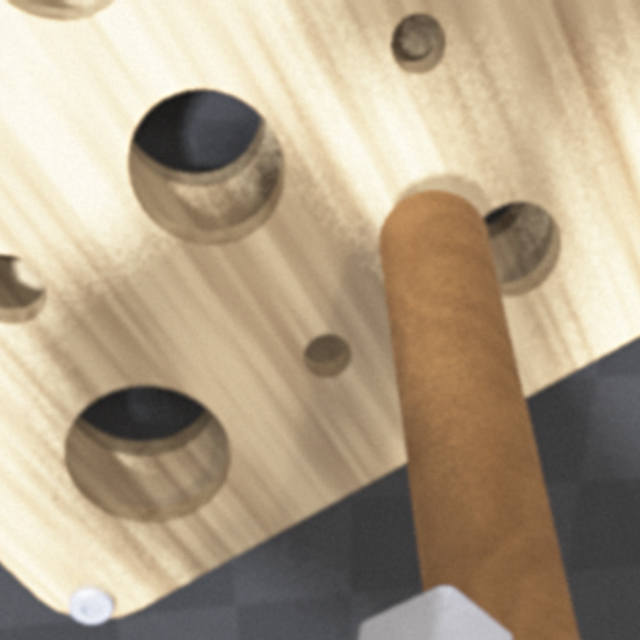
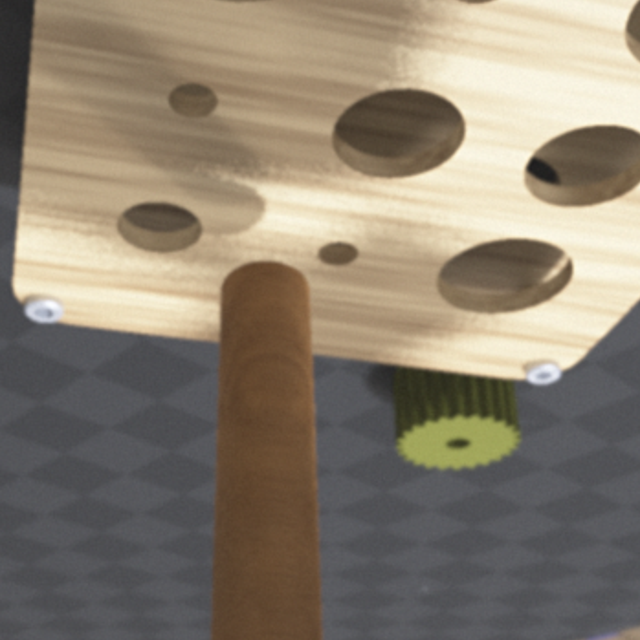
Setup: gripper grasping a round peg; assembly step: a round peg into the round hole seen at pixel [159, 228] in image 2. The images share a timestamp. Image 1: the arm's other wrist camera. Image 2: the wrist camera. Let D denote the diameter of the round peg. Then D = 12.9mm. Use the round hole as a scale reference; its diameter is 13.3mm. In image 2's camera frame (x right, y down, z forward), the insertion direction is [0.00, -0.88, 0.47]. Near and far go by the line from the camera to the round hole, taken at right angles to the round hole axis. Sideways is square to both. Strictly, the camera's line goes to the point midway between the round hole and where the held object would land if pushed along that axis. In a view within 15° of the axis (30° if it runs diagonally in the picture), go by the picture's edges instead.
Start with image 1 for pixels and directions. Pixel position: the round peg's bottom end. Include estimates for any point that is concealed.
(432,236)
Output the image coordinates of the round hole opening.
(514,250)
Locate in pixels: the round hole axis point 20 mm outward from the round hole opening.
(556,324)
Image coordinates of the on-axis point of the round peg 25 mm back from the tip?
(455,365)
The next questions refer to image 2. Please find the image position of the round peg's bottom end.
(265,285)
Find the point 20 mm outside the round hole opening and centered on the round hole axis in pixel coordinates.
(153,338)
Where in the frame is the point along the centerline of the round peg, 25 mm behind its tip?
(265,424)
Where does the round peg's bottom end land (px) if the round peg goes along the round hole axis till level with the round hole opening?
(265,208)
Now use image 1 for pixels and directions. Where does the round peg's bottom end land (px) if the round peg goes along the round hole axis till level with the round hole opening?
(408,186)
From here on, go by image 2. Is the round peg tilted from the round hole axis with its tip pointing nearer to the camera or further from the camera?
Further
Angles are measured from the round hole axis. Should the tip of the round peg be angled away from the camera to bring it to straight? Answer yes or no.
no
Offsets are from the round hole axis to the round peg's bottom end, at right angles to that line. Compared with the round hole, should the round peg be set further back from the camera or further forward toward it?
Further back
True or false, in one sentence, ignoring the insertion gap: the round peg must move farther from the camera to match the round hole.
True, it must move farther from the camera.
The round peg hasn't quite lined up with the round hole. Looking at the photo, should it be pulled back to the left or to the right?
It should be pulled back to the left.
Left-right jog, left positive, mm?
16.1 mm
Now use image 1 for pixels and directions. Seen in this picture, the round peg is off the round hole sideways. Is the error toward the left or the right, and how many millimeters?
Toward the left, 8.1 mm
